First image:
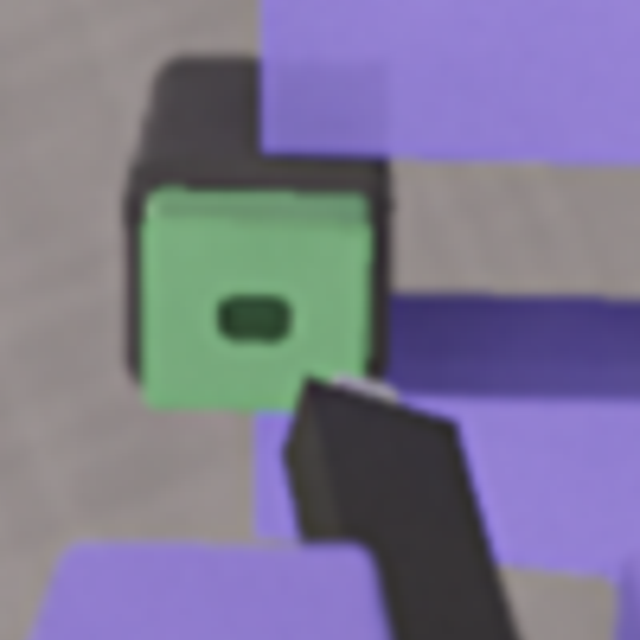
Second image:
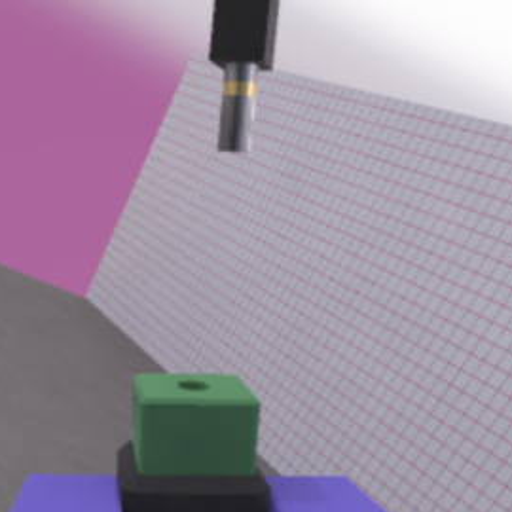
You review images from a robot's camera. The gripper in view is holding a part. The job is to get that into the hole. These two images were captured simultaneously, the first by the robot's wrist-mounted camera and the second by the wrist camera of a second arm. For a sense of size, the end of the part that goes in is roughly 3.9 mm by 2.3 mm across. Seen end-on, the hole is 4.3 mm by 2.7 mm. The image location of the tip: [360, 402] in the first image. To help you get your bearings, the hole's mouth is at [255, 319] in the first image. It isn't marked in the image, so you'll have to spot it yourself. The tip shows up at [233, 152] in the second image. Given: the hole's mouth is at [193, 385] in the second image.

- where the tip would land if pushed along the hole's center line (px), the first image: [355, 296]
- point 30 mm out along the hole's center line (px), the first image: [241, 508]
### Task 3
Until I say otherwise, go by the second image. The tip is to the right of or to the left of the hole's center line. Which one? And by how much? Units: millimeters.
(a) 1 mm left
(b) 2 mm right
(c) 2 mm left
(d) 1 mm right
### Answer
b
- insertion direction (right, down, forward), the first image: [-0.02, -0.45, 0.89]
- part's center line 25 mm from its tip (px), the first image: [404, 580]
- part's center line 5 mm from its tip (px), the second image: [241, 75]
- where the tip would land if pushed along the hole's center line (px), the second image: [217, 398]
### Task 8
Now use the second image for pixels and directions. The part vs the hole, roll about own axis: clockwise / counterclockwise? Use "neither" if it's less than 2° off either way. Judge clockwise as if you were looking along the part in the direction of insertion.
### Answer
clockwise
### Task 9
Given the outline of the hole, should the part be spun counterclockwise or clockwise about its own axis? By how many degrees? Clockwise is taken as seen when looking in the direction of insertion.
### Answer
counterclockwise, 16°
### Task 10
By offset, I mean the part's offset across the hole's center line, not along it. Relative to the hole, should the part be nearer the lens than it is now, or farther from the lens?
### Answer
Farther
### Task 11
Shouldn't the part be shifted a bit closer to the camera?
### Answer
No
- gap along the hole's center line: 19 mm
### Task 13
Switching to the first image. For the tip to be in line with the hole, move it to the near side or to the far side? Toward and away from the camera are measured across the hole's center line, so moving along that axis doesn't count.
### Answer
far side
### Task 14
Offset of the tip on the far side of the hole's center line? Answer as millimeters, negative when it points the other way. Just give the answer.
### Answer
-1
